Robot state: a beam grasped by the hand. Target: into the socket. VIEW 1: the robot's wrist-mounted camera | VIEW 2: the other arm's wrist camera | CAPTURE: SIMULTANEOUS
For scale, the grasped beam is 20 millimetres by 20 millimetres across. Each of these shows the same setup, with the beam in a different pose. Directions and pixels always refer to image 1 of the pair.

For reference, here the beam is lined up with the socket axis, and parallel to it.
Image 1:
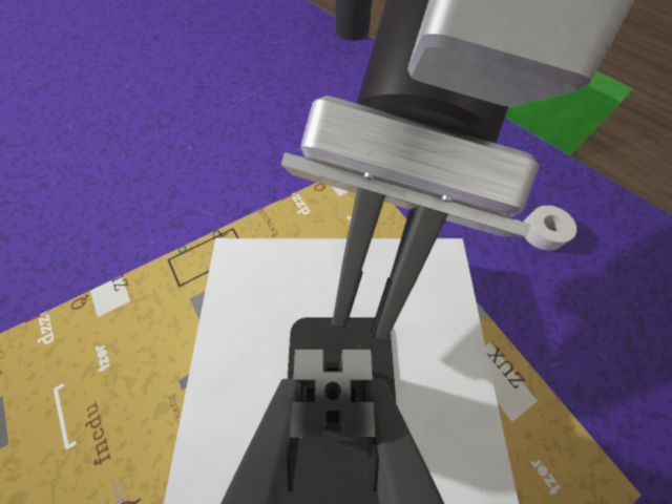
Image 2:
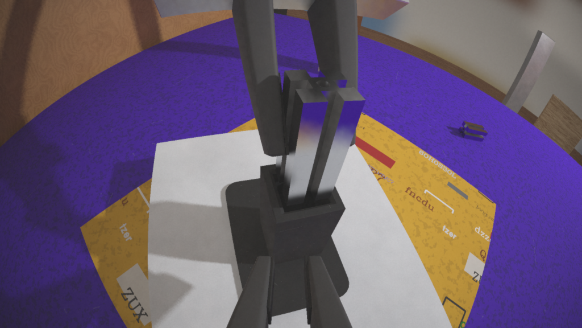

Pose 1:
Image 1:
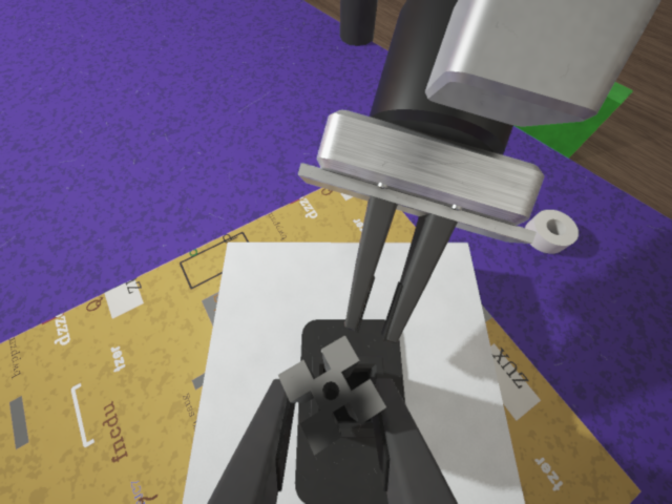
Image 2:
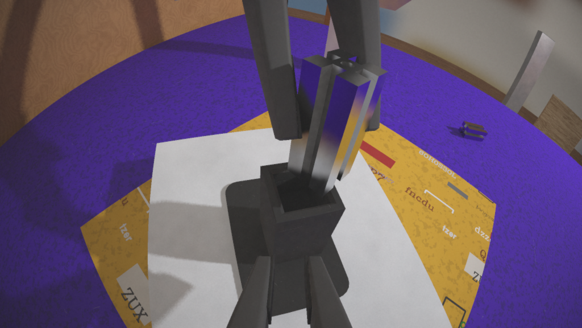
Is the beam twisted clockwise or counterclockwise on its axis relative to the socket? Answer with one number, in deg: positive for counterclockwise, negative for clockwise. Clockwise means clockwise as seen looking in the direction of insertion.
+30
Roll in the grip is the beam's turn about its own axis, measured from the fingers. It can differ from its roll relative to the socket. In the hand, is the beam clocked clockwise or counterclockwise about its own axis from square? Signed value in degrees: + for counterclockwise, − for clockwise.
+30
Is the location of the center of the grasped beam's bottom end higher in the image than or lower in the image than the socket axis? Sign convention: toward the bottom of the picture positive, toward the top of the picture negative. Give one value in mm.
+0.4
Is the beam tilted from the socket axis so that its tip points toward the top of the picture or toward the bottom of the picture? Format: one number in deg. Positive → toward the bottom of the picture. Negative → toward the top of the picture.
0
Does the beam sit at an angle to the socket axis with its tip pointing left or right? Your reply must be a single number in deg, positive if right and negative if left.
0
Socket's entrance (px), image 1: (348, 394)
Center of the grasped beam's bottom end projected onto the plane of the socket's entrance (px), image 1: (331, 395)

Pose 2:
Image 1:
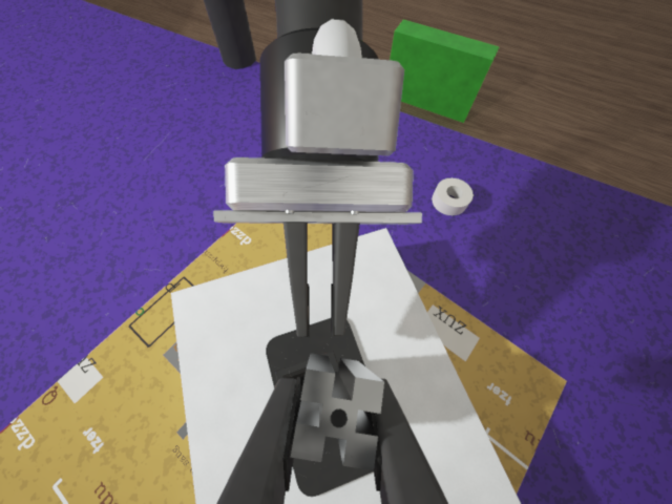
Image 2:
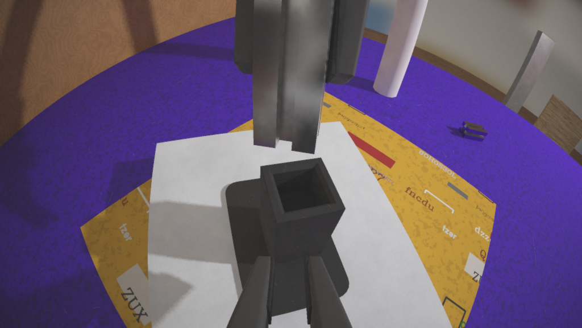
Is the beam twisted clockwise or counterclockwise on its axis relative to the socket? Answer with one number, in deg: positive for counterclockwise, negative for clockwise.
-28
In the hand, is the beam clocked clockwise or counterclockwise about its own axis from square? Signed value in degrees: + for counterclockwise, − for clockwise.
-9
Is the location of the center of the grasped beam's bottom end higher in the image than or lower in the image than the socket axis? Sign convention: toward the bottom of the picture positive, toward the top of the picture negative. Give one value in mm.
-2.9
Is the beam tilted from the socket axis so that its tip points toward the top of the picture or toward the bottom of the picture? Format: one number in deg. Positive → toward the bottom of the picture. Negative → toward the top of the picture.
-12
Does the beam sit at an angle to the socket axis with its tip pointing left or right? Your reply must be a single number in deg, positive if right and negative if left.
-3
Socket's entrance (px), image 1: (313, 392)
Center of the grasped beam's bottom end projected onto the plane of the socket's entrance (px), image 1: (330, 386)

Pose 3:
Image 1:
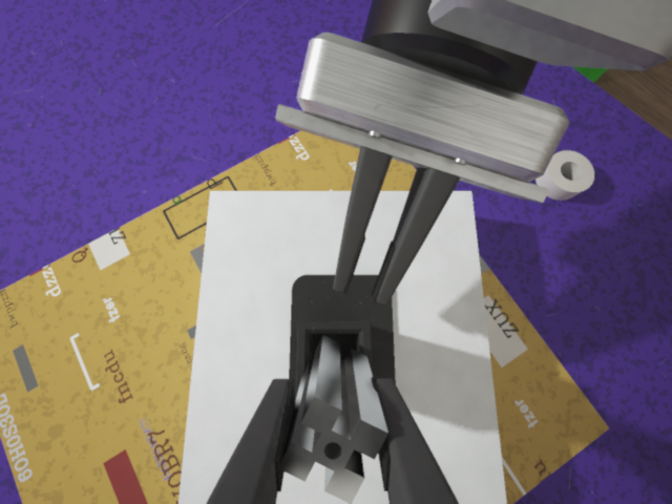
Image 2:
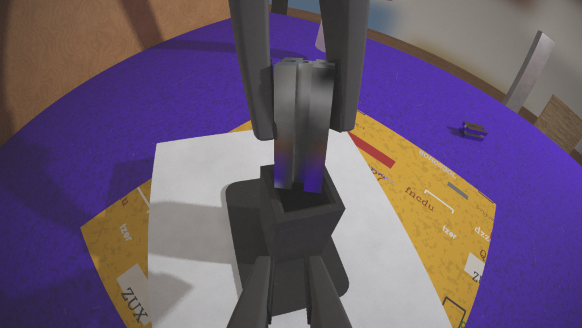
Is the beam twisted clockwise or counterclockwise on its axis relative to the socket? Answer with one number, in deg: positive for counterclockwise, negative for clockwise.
-27
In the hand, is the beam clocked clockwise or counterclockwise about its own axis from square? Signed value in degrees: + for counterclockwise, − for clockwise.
-27
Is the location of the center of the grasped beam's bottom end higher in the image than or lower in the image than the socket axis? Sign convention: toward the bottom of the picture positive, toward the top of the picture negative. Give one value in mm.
+2.6
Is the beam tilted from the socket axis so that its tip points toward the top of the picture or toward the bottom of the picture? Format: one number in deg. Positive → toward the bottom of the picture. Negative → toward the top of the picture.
-15
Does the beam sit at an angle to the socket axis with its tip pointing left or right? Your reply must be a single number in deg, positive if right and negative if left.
0
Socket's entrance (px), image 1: (334, 359)
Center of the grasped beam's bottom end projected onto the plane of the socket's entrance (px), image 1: (334, 366)
